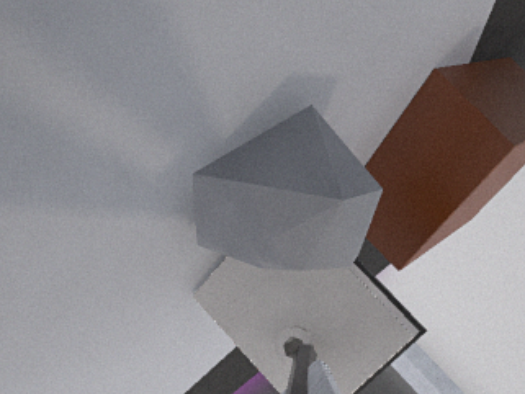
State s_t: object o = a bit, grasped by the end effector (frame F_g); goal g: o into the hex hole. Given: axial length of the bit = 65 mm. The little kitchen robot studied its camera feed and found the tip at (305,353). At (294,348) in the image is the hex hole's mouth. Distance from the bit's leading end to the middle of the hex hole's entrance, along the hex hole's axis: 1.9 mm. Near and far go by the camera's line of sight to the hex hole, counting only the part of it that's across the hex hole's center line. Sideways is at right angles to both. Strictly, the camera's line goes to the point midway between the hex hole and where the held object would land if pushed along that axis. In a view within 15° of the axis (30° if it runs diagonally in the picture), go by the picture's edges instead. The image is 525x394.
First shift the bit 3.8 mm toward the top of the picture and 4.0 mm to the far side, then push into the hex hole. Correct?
No. Swing the bit's back end 12° toward the top of the picture and 11° to the far side, pivoting on its tip. Roll it 15° clockwise, as seen from its back end. Then make that move, and guide it straight in.

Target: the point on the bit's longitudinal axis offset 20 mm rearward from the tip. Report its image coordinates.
(303,368)

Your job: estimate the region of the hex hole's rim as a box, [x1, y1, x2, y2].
[283, 336, 305, 359]

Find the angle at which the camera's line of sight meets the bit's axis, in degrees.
15

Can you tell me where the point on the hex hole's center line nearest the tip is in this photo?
(292,348)

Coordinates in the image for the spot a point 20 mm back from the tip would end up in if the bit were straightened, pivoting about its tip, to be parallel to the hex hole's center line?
(288,362)

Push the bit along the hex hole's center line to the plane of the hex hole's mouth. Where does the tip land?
(307,352)
